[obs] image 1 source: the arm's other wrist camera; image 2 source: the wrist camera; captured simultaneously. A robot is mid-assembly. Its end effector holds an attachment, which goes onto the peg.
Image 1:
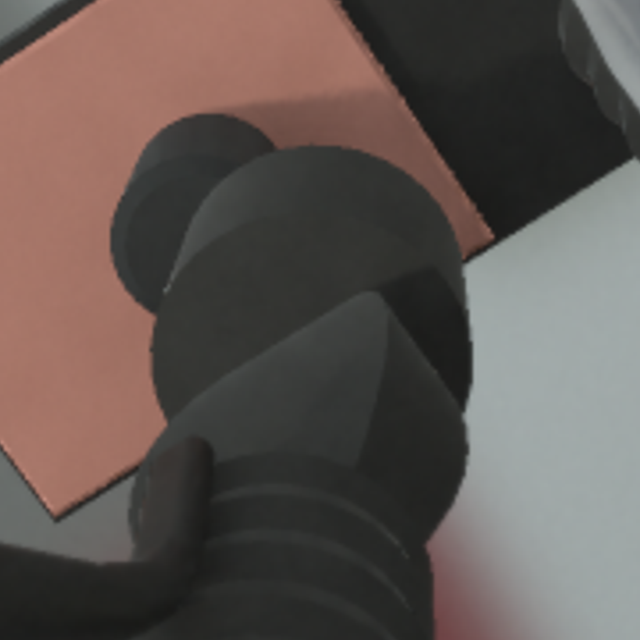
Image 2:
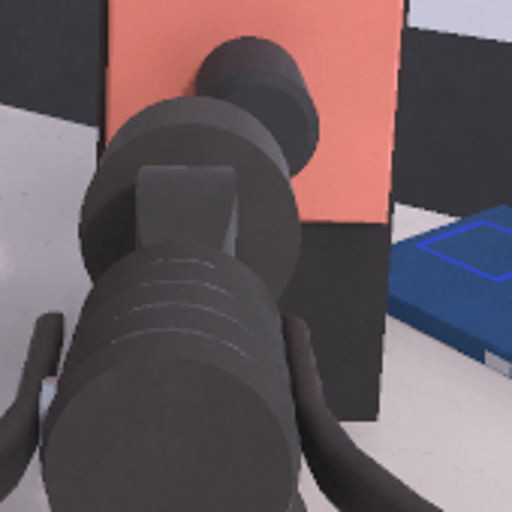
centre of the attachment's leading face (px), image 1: [321, 279]
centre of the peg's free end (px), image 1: [198, 246]
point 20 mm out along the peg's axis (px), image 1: [186, 301]
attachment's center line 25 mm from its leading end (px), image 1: [309, 376]
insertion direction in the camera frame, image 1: [0.00, -0.19, 0.98]
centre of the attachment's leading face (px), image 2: [193, 191]
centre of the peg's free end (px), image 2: [258, 133]
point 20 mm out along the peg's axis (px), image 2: [268, 176]
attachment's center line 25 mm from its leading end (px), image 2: [188, 239]
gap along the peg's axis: 1.9 mm
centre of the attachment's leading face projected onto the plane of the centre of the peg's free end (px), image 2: [192, 187]
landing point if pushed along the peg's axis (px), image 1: [320, 275]
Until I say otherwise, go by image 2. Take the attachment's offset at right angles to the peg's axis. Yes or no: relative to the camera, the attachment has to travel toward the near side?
Yes
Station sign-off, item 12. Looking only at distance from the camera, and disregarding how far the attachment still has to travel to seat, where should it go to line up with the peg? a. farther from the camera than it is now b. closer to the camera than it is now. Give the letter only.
b
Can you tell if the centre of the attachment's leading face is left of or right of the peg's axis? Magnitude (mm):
12.0 mm left
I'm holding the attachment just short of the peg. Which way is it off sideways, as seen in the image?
Left.
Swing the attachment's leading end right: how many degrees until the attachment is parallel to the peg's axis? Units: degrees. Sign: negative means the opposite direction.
-1
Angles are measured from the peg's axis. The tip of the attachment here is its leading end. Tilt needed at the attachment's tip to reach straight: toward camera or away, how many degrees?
Toward, 6°
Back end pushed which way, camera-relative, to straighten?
Away from the camera.
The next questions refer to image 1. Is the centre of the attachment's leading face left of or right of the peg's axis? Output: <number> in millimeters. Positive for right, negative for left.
+14.3
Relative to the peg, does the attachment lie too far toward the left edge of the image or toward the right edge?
It lies too far toward the right edge.
